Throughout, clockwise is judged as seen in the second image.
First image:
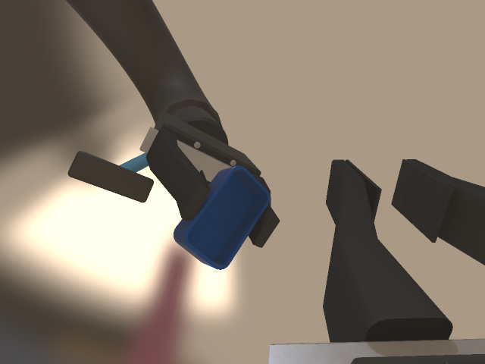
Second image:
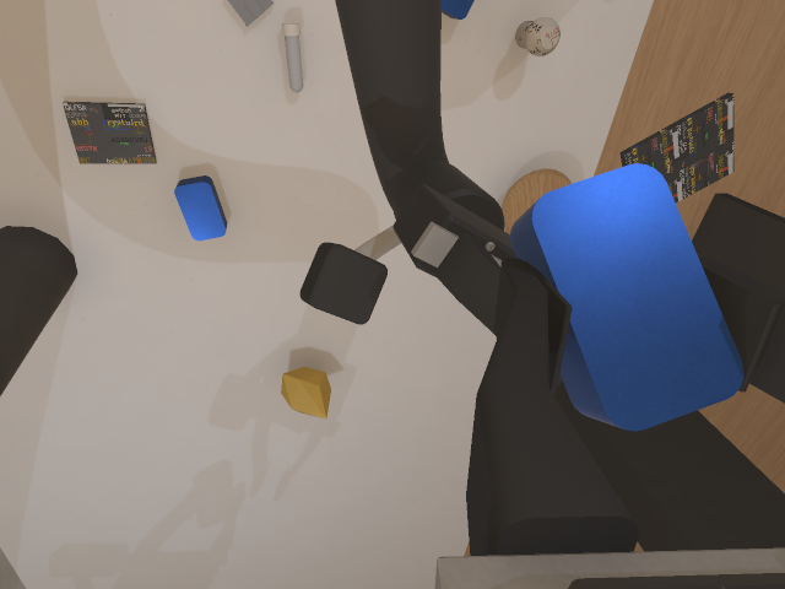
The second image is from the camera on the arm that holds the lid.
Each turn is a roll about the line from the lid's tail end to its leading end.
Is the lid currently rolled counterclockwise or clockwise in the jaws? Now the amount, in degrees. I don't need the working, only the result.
18.4° counterclockwise
